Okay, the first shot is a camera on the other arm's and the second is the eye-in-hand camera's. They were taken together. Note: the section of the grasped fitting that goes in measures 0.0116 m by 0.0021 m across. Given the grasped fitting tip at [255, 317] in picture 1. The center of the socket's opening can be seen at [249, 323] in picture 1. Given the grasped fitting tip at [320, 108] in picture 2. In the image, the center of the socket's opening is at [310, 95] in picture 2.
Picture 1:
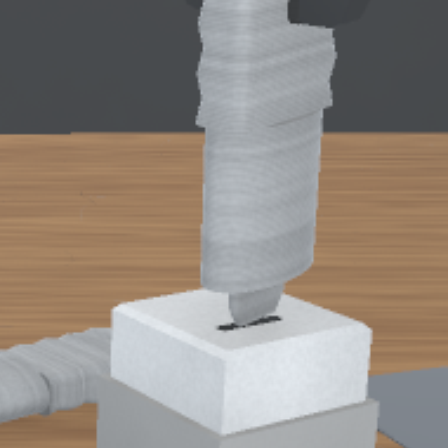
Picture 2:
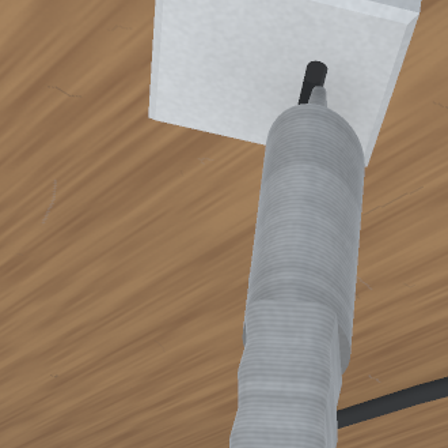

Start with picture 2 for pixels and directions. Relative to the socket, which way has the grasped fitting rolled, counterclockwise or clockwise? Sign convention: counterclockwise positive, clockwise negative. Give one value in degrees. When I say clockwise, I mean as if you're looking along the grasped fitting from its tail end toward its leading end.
12
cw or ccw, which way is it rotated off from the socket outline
ccw
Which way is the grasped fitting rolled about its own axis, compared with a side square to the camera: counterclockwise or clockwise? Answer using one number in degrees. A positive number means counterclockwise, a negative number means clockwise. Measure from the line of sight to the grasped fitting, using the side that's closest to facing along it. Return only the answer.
6
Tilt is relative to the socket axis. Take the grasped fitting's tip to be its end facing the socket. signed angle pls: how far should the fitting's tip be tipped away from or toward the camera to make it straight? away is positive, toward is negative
+4°
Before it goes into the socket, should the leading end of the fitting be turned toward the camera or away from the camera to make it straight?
away
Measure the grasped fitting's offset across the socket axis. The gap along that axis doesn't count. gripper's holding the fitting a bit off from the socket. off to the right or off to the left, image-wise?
to the right
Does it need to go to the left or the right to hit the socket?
left
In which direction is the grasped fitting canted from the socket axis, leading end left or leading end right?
left
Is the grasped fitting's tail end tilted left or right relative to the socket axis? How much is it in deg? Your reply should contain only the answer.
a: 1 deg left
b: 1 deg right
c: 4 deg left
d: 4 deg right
d
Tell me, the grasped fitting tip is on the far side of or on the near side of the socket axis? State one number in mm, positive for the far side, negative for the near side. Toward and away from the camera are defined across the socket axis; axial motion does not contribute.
0.3
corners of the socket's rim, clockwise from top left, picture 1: [213, 327], [274, 315], [285, 319], [223, 331]
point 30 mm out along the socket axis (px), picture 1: [261, 122]
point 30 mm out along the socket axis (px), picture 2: [270, 313]
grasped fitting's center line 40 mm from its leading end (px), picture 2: [288, 431]
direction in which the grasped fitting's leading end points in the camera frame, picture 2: [0.05, -0.90, 0.44]
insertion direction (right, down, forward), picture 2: [0.10, -0.85, 0.51]
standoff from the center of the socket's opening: 1.4 mm
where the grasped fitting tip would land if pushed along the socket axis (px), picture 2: [322, 100]
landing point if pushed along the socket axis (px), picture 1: [254, 326]
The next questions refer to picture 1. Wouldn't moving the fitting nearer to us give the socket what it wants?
No
